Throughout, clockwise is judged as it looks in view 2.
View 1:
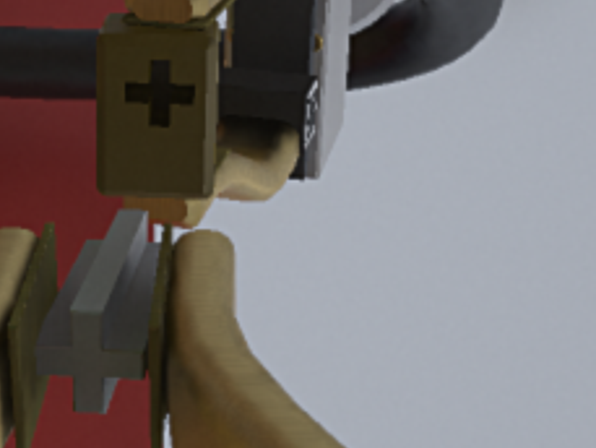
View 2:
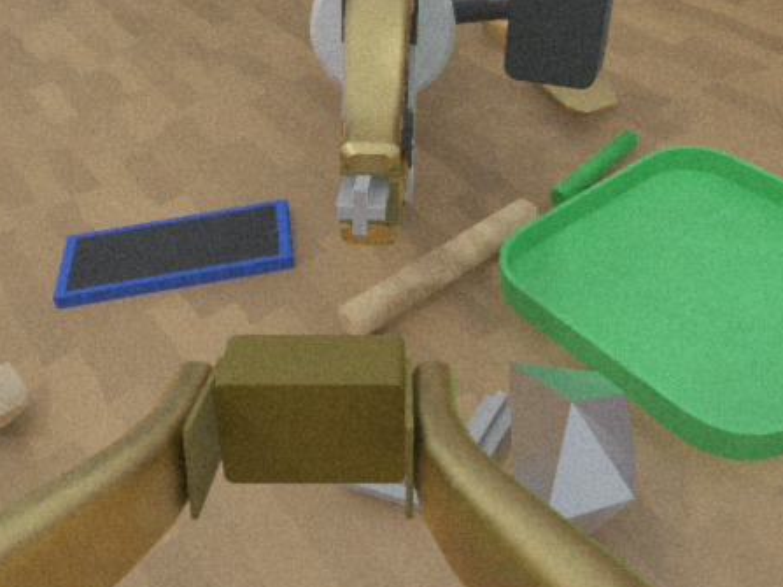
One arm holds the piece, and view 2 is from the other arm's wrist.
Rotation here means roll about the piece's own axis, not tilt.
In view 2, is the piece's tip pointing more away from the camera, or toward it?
toward
